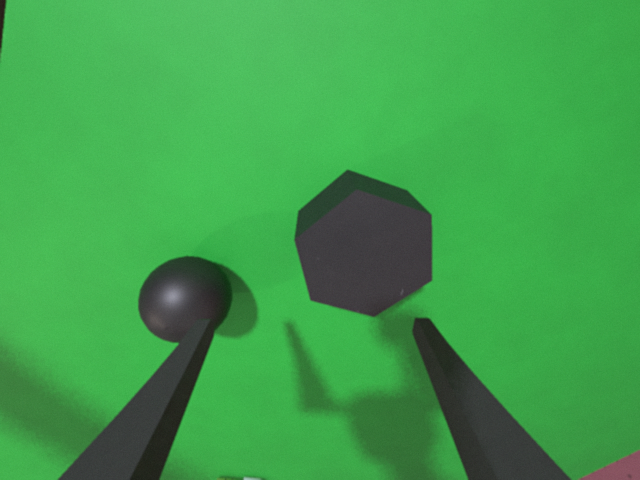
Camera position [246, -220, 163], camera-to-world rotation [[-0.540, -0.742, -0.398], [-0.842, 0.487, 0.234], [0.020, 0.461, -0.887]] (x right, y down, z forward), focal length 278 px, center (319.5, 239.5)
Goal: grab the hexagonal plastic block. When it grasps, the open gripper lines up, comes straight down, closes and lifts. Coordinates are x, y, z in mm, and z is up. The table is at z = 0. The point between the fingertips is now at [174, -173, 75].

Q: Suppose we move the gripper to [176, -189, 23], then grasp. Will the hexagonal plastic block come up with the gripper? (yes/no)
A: no

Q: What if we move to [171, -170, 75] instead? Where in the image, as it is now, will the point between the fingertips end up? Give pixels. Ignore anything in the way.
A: [311, 332]

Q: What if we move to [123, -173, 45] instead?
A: [361, 341]

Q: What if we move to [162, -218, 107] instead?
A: [461, 363]

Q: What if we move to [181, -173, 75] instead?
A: [305, 315]

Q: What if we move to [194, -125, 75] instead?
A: [196, 342]

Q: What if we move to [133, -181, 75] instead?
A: [375, 371]

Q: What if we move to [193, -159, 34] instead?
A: [272, 258]

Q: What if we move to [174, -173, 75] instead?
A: [313, 325]
